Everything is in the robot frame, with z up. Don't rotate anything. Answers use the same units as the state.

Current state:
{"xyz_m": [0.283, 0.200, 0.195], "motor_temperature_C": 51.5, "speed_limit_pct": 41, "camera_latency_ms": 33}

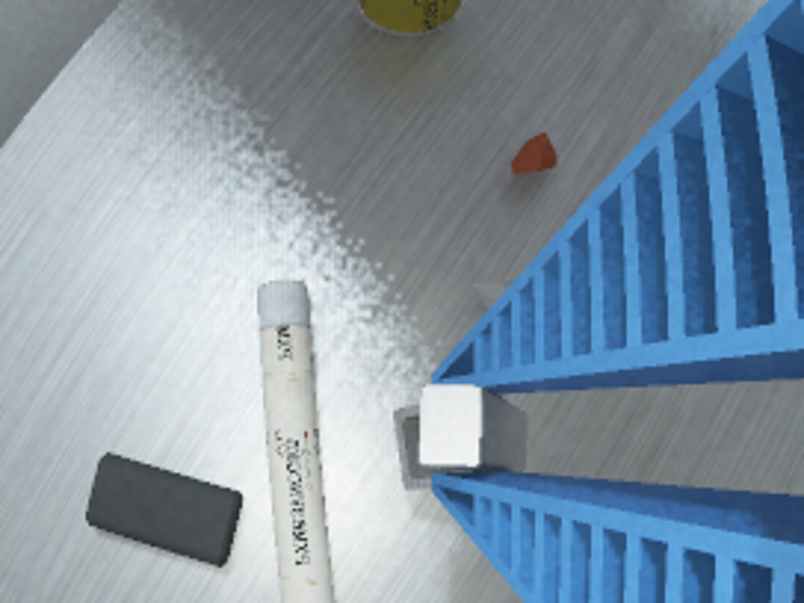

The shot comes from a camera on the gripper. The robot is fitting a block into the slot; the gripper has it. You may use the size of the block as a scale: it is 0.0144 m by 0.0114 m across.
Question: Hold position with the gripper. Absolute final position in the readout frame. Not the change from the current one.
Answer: [0.283, 0.200, 0.195]
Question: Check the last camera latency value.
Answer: 33 ms
